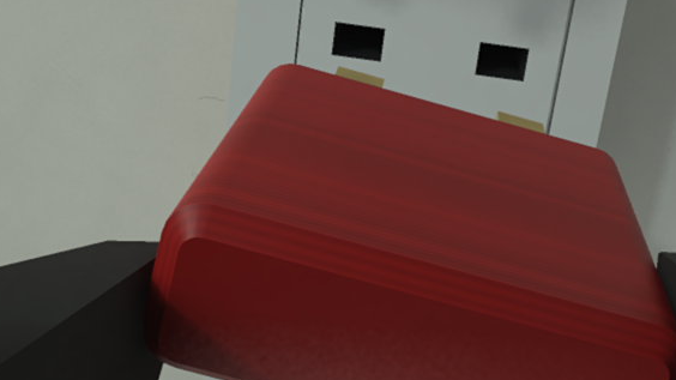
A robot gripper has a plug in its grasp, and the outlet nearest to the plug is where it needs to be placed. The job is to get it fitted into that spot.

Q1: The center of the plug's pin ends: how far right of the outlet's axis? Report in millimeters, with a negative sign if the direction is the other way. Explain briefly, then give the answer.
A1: Leading end at [437, 107], outlet at [430, 51]
Gap along the axis ≈ 18.1 mm
Pushed straight in, it lands at [436, 68]
Its miss has a component of 6.2 px right
Scale that way ≈ 6.58 px/mm
Offset = 6.2 / 6.58 = 0.9 mm
So: 0.9
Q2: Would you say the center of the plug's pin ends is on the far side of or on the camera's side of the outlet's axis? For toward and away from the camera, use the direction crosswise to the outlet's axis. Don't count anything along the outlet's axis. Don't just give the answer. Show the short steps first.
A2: Leading end at [437, 107], outlet at [430, 51]
Gap along the axis ≈ 18.1 mm
Pushed straight in, it lands at [436, 68]
Its miss has a component of 16.6 px away from the camera
Scale that way ≈ 6.32 px/mm
Offset = 16.6 / 6.32 = 2.6 mm
So: far side
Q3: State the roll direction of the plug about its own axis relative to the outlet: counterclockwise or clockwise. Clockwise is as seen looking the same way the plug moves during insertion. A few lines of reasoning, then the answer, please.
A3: Across its leading end, its midline runs from [335, 78] to [538, 135]
Matched to the outlet, that would run from [333, 92] to [541, 122]
So it's rolled about 8° clockwise
So: clockwise
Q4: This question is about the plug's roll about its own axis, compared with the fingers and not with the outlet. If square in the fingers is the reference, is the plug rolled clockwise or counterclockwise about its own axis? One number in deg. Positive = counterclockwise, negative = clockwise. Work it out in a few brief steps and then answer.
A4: Across its leading end, its midline runs from [335, 78] to [538, 135]
Square in the fingers, that would run from [332, 103] to [542, 111]
So it's rolled about 14° clockwise
So: -14
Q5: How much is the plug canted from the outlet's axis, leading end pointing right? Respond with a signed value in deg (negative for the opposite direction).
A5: 2
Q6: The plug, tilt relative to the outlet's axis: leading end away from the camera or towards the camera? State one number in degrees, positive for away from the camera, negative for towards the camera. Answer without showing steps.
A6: 0
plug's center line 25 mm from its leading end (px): [430, 181]
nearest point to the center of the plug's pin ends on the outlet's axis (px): [430, 88]
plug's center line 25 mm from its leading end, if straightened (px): [438, 182]
